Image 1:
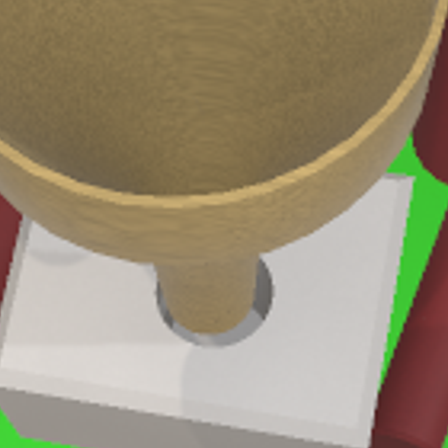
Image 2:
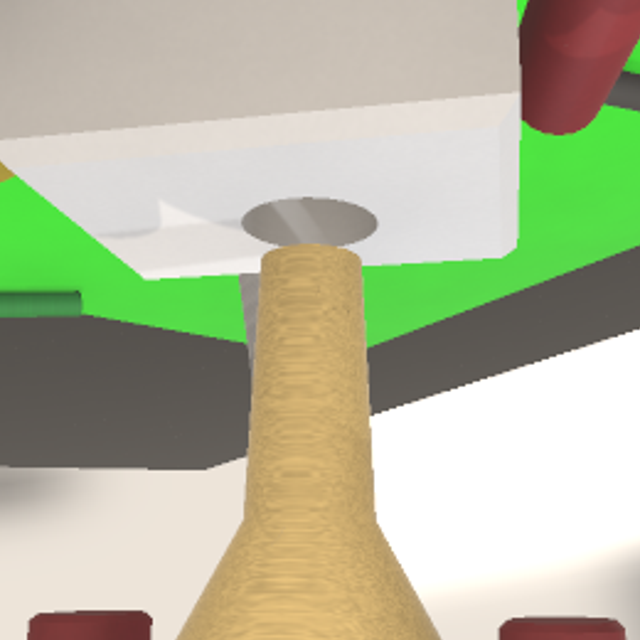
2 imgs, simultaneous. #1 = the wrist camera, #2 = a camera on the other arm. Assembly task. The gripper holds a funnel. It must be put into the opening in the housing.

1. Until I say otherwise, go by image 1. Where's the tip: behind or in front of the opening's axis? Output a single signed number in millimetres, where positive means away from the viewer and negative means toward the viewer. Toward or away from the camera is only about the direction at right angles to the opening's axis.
-2

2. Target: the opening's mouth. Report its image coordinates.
[214, 291]

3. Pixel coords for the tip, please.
[209, 292]

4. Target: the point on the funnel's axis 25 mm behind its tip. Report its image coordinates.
[200, 198]

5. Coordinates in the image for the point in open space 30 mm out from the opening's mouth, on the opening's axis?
[205, 178]

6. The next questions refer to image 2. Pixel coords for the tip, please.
[311, 261]

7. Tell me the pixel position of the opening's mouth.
[309, 224]

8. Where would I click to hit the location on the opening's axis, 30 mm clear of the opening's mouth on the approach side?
[308, 492]

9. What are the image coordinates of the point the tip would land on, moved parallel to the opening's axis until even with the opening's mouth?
[311, 230]

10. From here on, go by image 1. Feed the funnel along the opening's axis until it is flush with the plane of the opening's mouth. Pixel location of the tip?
[210, 303]
